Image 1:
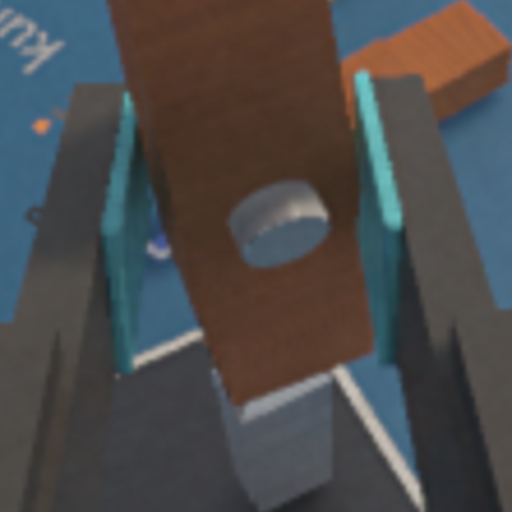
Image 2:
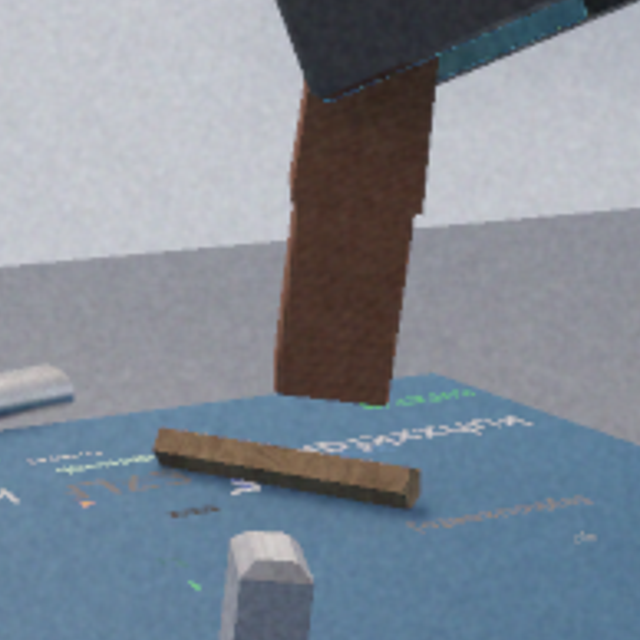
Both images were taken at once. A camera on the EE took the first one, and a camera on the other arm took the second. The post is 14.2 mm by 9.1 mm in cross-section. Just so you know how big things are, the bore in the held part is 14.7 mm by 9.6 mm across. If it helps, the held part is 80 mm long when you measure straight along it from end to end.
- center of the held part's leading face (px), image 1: (284, 335)
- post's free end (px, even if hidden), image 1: (271, 370)
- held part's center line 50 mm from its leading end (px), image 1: (240, 128)
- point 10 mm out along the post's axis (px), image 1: (268, 343)
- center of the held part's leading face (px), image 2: (328, 379)
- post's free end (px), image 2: (272, 545)
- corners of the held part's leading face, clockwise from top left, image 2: (273, 353), (378, 365), (388, 408), (273, 394)
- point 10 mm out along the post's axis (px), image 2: (281, 469)
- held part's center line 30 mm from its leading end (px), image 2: (360, 135)
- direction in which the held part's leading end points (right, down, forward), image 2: [-0.08, 0.96, 0.27]
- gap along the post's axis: 21.8 mm
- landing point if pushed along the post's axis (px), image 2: (308, 547)
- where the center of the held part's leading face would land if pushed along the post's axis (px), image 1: (289, 395)
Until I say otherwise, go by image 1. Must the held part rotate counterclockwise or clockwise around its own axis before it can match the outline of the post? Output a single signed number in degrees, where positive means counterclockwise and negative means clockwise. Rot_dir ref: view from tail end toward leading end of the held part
6
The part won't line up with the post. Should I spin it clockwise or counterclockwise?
Spin it 6° counterclockwise.
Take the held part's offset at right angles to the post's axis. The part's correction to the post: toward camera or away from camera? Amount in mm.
Away from camera, 4.0 mm.
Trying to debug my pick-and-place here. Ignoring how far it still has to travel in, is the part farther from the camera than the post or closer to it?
Closer
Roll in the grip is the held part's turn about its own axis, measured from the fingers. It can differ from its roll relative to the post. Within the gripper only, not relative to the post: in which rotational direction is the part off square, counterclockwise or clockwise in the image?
Counterclockwise
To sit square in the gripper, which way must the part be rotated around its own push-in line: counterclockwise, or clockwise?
It must be rotated clockwise, by 20 degrees.
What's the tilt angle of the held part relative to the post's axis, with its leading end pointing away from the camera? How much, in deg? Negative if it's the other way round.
1
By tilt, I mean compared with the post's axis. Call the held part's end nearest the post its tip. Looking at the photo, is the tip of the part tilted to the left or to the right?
To the right.
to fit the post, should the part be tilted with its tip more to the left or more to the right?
left
